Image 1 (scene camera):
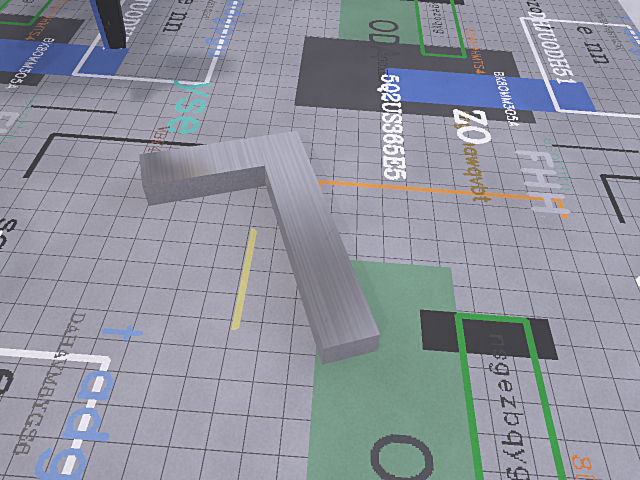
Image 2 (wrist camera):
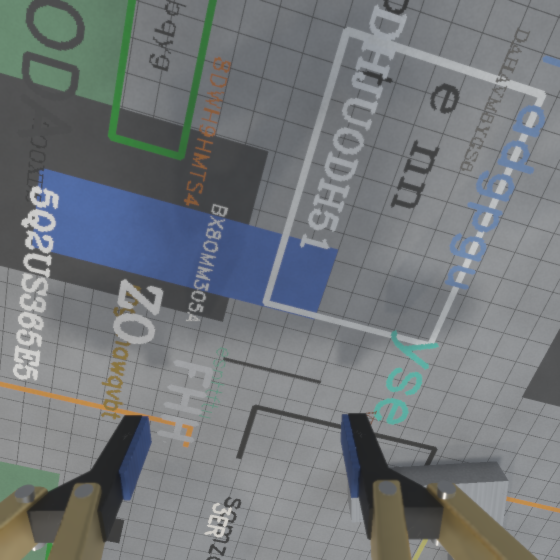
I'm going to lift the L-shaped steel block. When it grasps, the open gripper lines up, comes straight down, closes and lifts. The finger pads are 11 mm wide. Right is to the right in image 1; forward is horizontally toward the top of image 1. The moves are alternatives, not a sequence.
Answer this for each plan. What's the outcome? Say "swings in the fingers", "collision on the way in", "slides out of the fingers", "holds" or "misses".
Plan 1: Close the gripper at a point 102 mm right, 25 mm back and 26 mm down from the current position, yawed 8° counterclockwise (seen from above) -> collision on the way in
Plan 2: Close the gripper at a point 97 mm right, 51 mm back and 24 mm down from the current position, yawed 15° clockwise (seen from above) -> collision on the way in
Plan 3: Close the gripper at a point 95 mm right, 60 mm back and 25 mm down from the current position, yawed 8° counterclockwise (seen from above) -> holds
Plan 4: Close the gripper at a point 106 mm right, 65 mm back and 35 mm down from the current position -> collision on the way in
